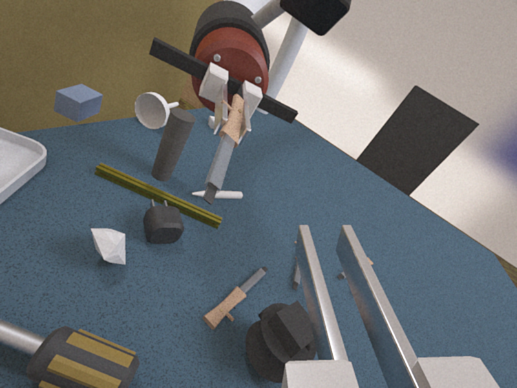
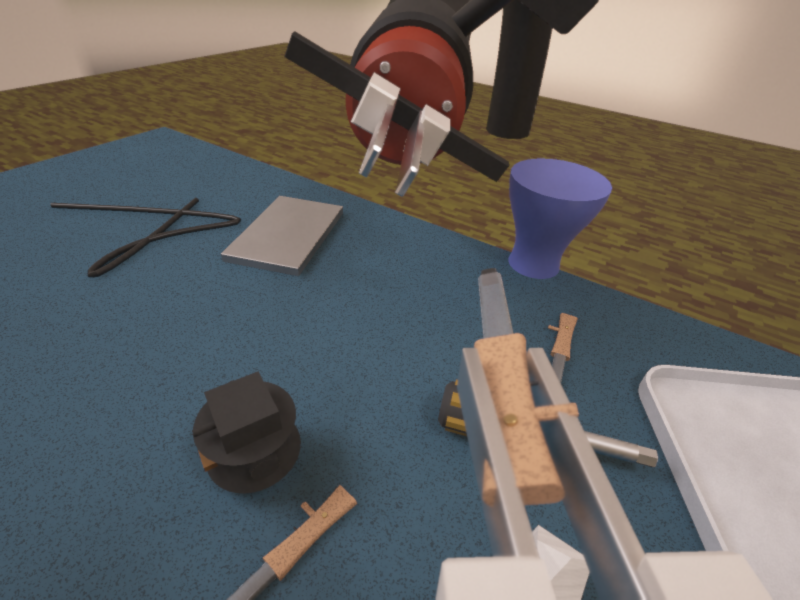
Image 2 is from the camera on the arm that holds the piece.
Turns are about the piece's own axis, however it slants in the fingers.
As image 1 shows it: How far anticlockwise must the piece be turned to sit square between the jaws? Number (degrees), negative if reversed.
17

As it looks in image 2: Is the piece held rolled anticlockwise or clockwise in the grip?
Anticlockwise

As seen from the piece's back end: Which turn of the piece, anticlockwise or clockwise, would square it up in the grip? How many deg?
Clockwise, 17°
